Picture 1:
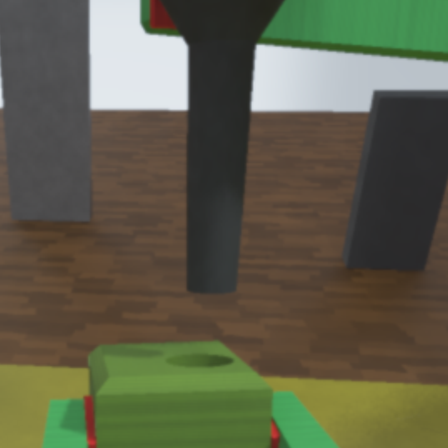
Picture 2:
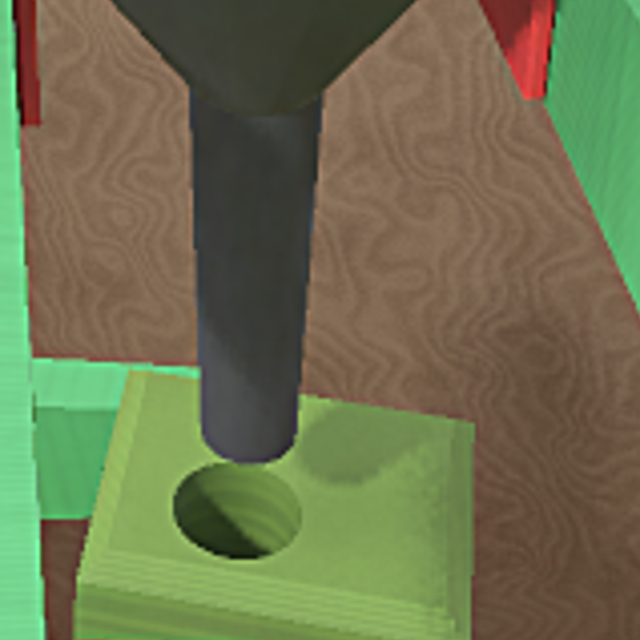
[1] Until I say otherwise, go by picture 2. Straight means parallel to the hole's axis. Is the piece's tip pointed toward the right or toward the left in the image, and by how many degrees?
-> Toward the right, 3°

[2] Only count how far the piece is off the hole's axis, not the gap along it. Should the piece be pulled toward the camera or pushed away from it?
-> pushed
